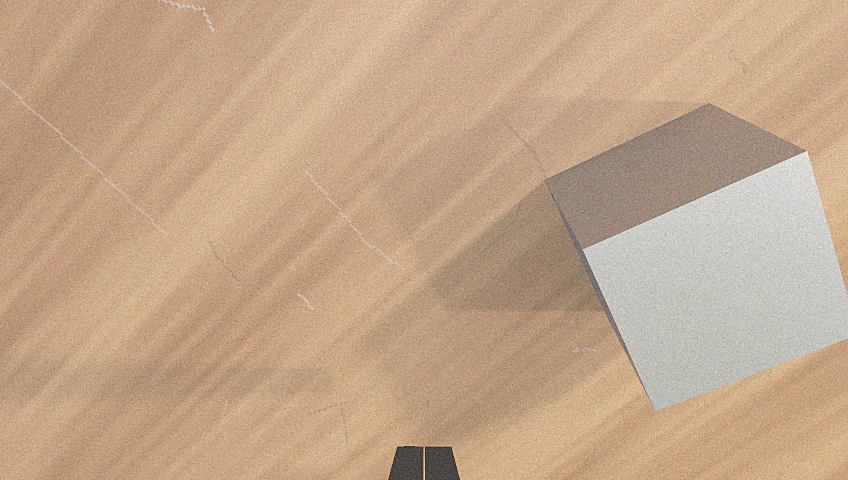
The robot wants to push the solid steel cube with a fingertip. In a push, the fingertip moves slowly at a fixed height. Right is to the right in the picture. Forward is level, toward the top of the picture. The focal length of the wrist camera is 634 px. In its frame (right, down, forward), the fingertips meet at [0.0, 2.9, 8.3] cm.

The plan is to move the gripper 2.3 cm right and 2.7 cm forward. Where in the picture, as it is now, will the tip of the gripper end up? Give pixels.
[625, 274]

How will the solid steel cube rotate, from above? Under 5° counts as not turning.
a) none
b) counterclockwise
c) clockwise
c
